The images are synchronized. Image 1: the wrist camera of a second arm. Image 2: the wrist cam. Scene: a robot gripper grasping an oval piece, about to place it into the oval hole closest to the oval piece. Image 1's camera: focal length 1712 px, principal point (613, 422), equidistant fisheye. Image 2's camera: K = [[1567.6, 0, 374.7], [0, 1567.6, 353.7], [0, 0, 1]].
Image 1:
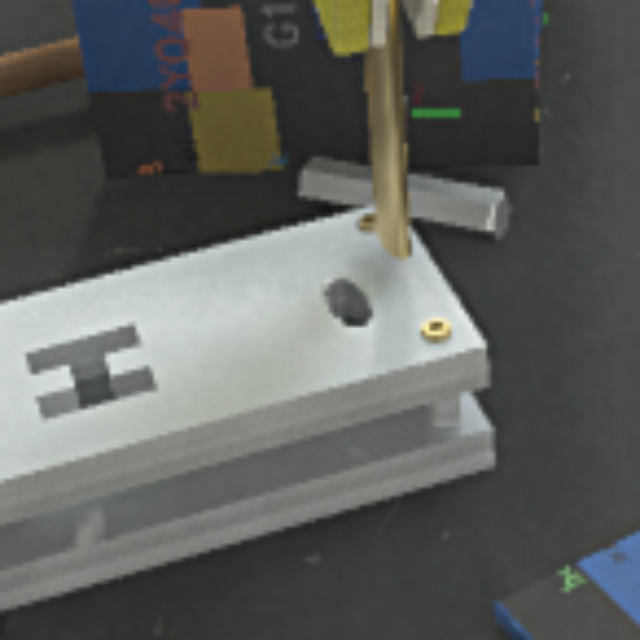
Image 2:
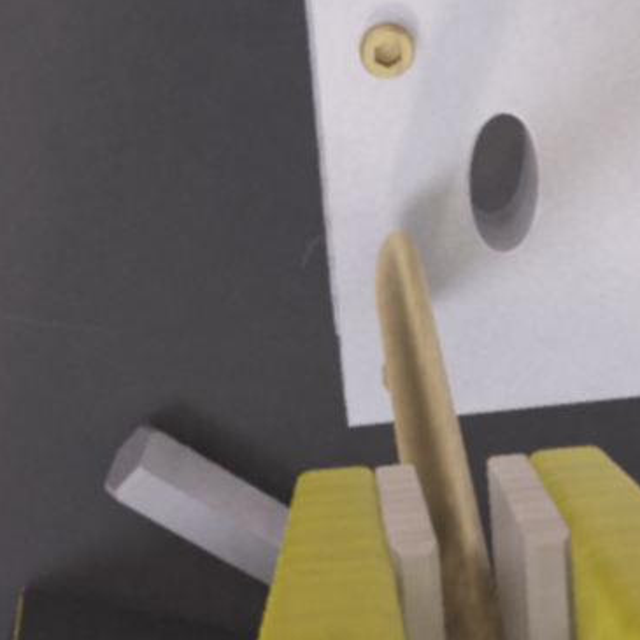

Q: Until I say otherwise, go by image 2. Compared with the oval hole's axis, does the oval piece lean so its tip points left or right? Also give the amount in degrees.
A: 0°
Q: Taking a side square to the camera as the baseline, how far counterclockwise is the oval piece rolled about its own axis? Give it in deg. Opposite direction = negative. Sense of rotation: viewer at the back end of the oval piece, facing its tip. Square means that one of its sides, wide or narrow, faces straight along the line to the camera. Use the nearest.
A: -7
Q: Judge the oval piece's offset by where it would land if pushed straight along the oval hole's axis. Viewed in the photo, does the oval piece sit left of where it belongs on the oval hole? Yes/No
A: Yes
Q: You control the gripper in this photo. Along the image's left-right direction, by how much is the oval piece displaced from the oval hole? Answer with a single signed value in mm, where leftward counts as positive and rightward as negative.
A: +11 mm
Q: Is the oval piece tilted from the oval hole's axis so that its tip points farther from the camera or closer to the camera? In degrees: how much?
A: farther, 5°
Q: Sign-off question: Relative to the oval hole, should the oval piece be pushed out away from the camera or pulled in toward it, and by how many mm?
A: In toward the camera, 5 mm
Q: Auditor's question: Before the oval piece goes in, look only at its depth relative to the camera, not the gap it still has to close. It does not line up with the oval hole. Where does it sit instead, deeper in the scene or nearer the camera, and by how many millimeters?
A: Deeper in the scene, 5 mm
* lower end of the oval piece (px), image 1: (393, 239)
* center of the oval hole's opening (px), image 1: (348, 300)
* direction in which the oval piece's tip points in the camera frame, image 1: [-0.04, 0.72, 0.69]
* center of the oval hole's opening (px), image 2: (504, 186)
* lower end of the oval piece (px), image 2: (400, 290)
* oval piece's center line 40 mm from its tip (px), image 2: (455, 583)
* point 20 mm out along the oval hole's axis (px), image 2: (548, 313)
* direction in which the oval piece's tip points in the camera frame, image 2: [-0.07, -0.49, 0.87]
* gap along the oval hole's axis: 4 mm
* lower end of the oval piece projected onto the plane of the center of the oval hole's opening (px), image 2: (395, 266)
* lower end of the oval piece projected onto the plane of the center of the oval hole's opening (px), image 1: (395, 261)
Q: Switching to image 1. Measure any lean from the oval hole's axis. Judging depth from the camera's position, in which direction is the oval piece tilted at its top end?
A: Toward the camera's position
